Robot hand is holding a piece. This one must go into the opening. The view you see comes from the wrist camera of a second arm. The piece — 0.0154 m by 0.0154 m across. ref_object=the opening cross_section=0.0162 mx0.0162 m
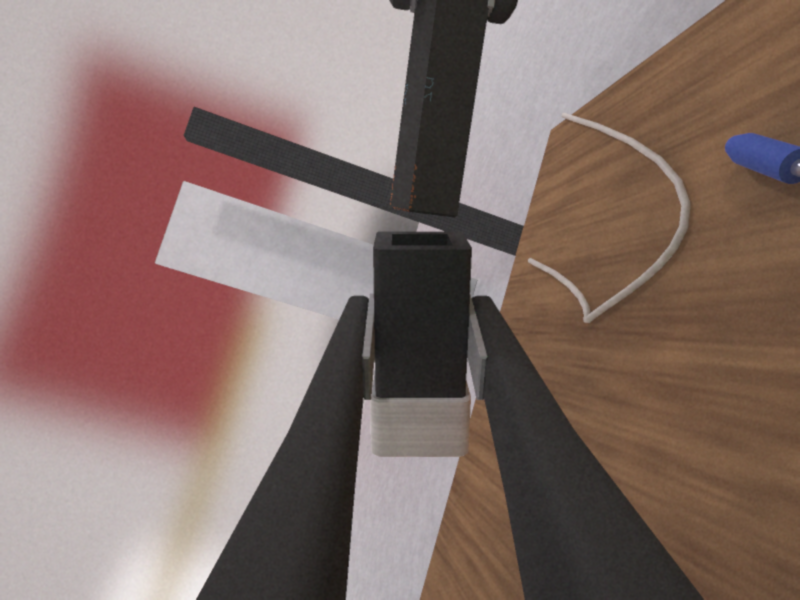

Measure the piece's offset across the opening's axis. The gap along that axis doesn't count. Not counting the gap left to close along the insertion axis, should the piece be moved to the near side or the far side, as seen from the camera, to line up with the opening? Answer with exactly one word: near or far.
near
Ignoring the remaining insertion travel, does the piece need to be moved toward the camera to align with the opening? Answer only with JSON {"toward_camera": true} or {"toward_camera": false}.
{"toward_camera": true}
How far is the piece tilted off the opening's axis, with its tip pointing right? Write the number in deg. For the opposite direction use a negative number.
-7
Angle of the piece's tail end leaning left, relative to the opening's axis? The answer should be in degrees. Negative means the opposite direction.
-7
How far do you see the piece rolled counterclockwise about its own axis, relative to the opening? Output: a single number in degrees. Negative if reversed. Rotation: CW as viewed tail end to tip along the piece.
+21
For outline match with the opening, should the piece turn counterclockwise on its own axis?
no
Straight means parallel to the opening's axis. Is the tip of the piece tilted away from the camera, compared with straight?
No
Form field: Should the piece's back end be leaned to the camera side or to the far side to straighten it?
The back end should be leaned 7° to the camera side.
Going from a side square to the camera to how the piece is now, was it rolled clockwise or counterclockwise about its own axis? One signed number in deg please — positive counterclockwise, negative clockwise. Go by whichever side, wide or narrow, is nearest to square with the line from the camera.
+24
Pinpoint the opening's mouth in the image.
x=420, y=239
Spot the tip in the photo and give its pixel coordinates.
x=422, y=213
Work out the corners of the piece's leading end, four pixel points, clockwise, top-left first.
x=392, y=208, x=433, y=213, x=454, y=217, x=409, y=211
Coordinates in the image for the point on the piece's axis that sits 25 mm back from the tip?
x=434, y=126
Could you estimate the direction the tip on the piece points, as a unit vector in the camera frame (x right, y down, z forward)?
[-0.13, 0.97, 0.19]
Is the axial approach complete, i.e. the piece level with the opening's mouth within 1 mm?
no
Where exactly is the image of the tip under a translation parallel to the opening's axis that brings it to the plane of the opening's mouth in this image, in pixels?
x=422, y=231
